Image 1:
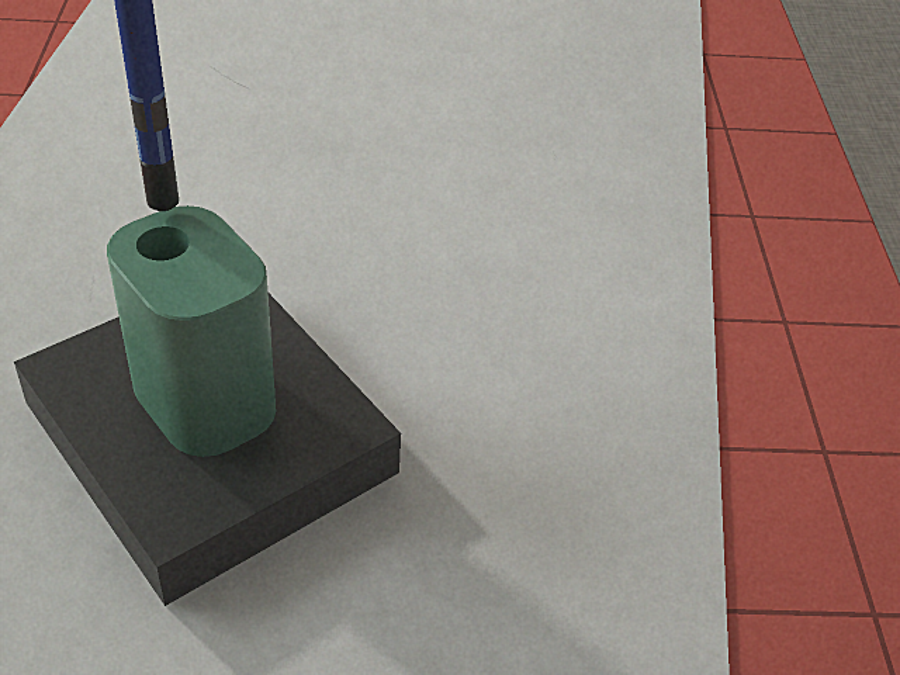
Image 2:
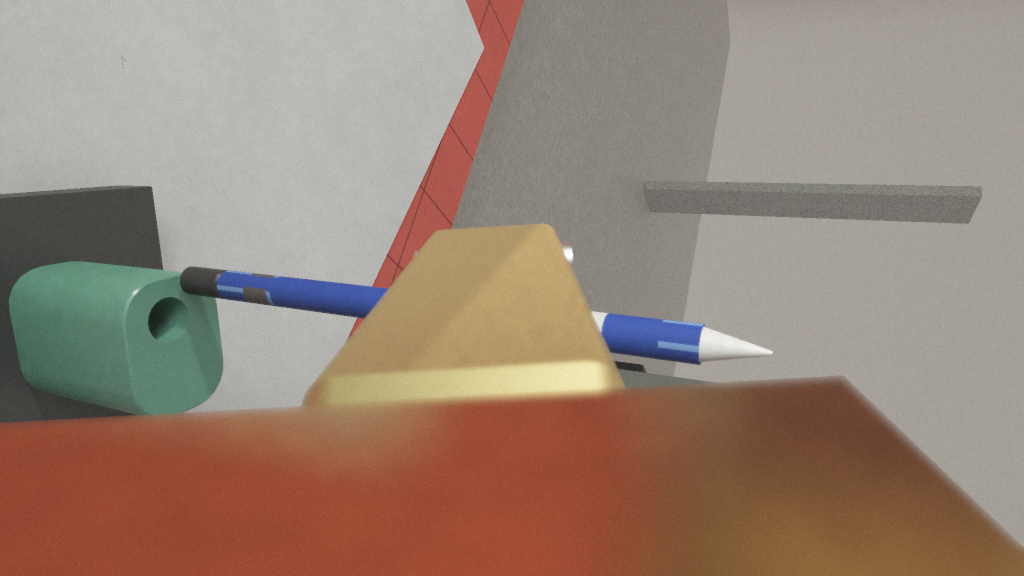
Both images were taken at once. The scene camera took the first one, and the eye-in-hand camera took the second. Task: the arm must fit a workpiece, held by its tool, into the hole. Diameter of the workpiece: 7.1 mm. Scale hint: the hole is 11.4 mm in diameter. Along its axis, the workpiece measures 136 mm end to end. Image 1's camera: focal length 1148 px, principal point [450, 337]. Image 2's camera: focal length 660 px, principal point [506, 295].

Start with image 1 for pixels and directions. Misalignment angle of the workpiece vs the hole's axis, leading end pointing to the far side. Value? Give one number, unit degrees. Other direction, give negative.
1
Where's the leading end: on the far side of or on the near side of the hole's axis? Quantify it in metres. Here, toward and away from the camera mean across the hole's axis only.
0.011 m to the far side
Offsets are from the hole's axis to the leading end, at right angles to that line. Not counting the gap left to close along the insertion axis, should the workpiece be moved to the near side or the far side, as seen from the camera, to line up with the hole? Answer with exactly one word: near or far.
near
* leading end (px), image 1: [163, 204]
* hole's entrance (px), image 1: [162, 243]
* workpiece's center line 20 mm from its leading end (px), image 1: [152, 130]
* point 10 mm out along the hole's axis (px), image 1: [157, 207]
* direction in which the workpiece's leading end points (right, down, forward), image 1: [-0.06, 0.70, 0.72]
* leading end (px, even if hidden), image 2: [189, 280]
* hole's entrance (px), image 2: [168, 319]
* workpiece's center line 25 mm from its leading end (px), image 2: [264, 289]
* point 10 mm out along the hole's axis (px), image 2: [197, 324]
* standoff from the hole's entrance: 0.002 m
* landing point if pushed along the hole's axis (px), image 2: [182, 279]
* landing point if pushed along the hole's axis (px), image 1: [164, 212]
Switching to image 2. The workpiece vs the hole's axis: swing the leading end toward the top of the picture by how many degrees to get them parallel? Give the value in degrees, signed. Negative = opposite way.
-1
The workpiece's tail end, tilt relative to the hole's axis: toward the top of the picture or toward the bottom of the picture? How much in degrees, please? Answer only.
1° down
